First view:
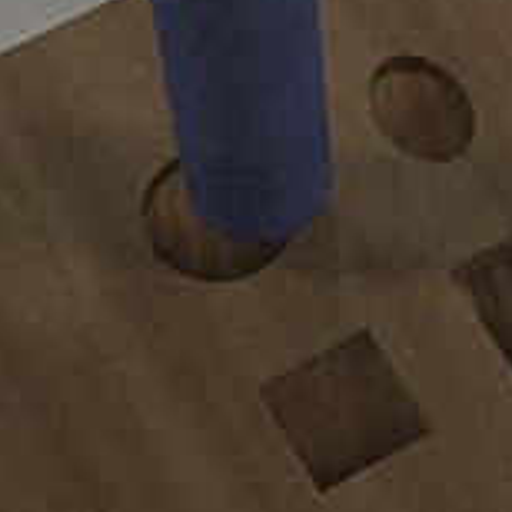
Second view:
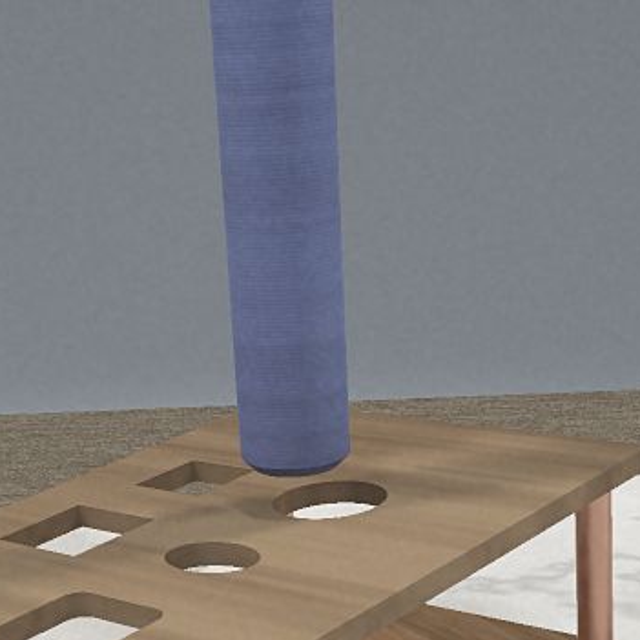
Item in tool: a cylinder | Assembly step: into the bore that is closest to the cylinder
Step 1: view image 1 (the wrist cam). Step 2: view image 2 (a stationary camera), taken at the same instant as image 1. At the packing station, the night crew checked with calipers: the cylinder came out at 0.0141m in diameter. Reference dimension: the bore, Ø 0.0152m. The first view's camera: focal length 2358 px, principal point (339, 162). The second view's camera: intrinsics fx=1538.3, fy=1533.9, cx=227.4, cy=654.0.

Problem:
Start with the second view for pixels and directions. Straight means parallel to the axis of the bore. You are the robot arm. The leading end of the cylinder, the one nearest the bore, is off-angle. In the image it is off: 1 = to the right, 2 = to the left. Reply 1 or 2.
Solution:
2
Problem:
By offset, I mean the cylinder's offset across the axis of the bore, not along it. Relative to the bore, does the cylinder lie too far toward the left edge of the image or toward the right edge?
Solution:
It lies too far toward the left edge.
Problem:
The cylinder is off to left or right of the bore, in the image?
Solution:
Left
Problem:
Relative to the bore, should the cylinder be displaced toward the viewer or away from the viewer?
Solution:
Away from the viewer
